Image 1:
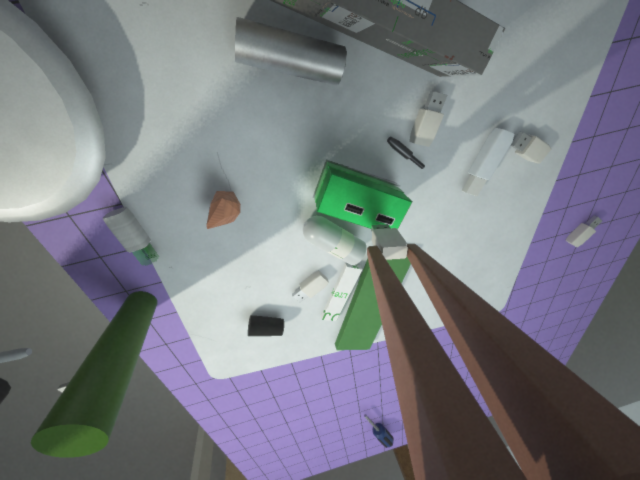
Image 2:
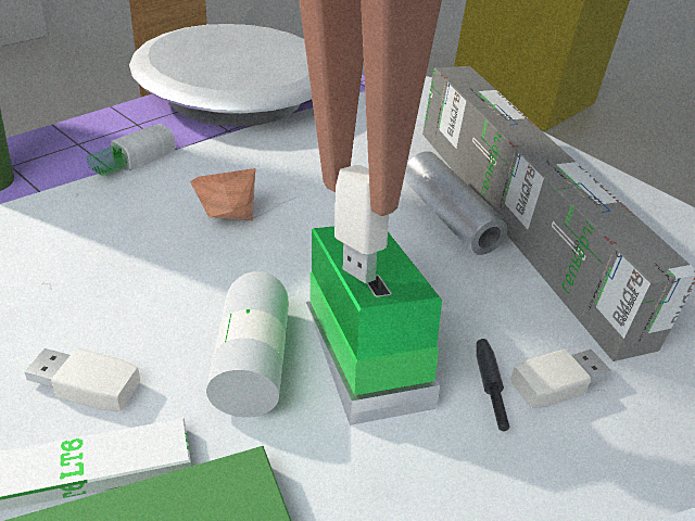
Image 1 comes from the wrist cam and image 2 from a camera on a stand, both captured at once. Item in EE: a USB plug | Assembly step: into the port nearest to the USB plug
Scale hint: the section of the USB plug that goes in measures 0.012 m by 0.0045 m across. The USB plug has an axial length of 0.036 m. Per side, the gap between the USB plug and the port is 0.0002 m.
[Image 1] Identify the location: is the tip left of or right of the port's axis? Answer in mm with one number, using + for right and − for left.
-4.3

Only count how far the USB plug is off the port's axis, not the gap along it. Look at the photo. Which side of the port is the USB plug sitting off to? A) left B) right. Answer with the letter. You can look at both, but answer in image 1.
A

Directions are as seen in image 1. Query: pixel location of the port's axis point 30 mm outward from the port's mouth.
[398, 238]

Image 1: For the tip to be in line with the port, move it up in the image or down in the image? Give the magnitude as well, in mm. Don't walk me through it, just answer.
4.6 mm up

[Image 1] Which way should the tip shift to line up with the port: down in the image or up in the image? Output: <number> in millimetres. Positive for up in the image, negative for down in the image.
4.6

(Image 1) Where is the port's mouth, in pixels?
[385, 219]

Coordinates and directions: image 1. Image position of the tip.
[379, 227]

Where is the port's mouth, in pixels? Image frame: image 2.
[377, 285]

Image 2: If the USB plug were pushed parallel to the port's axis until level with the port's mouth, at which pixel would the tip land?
[358, 284]

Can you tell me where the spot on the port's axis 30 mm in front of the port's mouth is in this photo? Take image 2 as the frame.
[381, 203]

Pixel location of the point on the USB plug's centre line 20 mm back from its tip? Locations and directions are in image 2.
[361, 220]

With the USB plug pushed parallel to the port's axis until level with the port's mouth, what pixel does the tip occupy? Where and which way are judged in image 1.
[378, 225]

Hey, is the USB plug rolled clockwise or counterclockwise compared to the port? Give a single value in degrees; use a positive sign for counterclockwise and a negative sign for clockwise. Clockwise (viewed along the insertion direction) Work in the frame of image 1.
23

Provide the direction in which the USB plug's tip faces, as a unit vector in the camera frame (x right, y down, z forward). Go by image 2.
[-0.03, 0.88, 0.48]

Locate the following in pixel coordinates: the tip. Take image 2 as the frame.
[358, 274]

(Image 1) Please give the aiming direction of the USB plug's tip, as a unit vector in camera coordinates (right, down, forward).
[-0.03, -0.45, 0.89]

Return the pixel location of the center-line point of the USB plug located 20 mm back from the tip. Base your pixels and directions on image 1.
[387, 240]

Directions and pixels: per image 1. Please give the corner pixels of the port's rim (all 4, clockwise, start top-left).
[378, 213], [394, 218], [391, 224], [375, 219]
